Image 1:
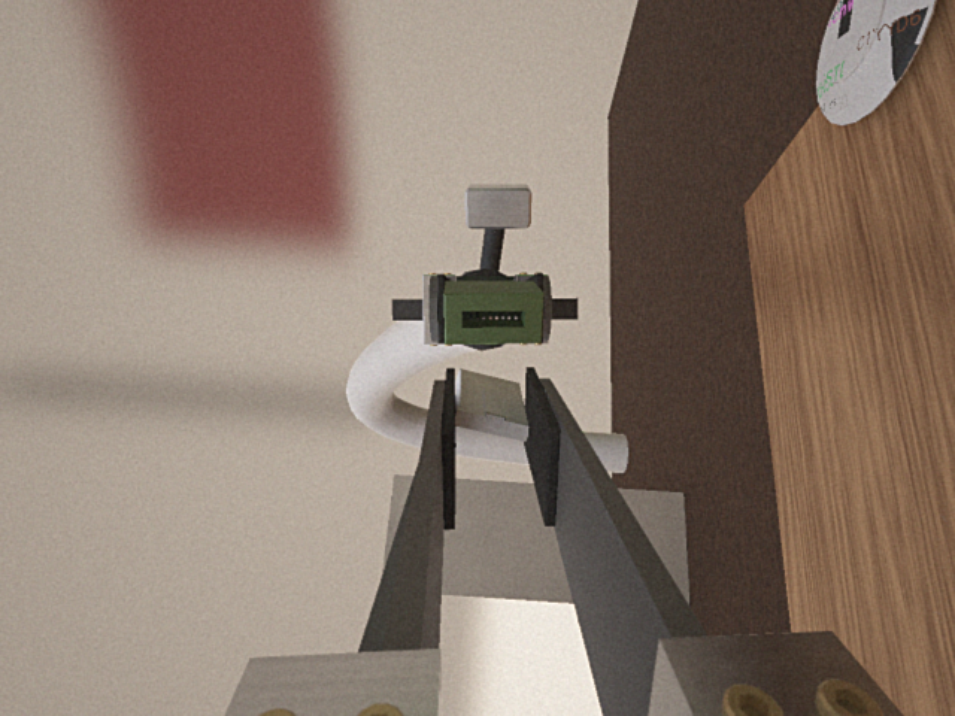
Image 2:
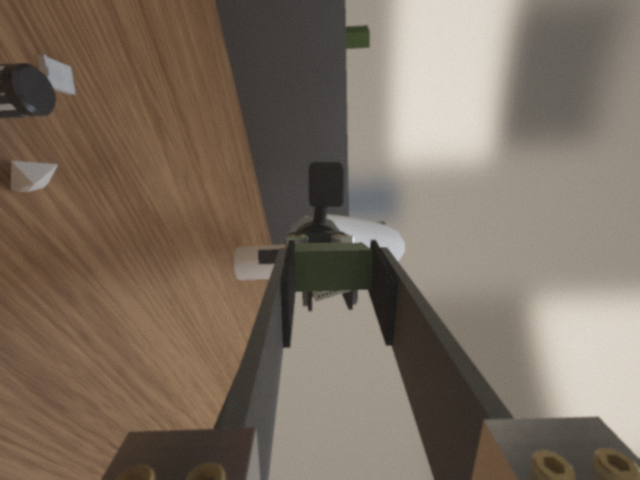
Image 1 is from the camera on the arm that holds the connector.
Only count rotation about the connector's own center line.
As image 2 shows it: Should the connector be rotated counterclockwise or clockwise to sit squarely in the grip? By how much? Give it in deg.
Clockwise, 16.4 degrees
